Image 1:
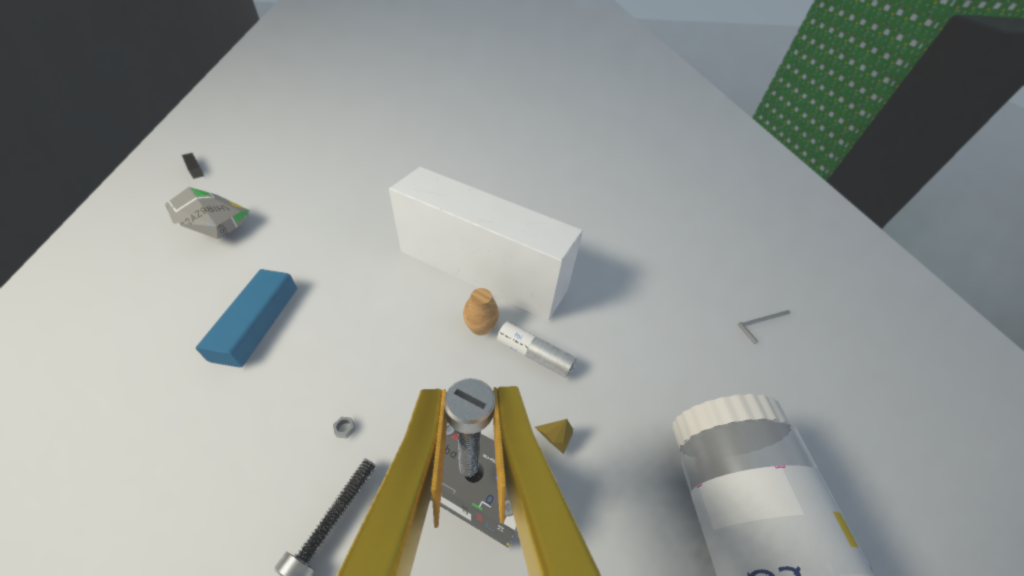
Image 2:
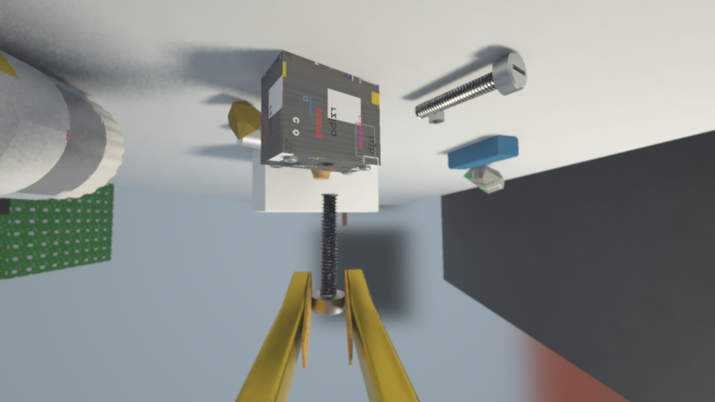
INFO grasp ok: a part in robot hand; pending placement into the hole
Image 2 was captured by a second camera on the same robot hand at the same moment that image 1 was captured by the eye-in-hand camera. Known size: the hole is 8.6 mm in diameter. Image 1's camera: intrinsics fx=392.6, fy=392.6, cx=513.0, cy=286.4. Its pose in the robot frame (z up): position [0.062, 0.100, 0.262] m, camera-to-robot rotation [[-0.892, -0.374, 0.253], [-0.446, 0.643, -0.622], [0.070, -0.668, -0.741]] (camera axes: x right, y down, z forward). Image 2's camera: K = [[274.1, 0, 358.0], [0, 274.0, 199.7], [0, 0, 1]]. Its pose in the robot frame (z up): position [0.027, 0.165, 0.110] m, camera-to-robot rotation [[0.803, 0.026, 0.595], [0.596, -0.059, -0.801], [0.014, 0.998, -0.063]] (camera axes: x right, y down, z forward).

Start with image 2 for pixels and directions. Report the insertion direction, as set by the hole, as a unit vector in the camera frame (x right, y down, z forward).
[-0.01, -1.00, 0.06]
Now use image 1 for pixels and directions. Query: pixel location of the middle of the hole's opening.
(473,471)
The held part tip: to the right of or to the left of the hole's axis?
Left
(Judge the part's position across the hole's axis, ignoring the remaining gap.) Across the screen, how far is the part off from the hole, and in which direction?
2 mm to the left
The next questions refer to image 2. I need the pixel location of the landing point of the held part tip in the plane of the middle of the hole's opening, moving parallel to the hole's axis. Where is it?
(329,163)
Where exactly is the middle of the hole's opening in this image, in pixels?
(325,164)
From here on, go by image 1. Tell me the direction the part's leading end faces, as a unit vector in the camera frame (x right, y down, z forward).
[-0.09, 0.71, 0.70]
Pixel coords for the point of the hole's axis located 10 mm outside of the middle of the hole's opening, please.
(473,464)
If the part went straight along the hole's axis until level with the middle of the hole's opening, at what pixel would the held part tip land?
(469,477)
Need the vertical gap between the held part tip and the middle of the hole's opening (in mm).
14
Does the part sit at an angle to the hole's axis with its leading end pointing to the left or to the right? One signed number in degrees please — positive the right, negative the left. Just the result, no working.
-1
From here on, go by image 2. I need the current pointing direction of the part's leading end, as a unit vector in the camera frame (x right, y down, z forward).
[0.01, -1.00, 0.01]
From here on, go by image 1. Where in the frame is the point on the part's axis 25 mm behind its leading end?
(469,438)
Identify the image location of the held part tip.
(468,466)
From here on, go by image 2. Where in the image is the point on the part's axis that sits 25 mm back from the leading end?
(328,249)
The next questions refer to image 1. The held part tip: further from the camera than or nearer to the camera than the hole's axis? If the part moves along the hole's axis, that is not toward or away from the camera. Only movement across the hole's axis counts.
Nearer
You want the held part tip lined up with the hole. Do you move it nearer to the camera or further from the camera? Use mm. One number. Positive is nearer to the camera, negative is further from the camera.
-2
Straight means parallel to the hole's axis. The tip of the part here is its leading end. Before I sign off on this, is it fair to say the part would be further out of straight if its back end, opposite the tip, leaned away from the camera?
Yes
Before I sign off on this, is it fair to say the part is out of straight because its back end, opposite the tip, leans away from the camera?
Yes
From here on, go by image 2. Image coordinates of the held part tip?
(329,193)
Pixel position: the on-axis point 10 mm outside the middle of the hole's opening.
(325,185)
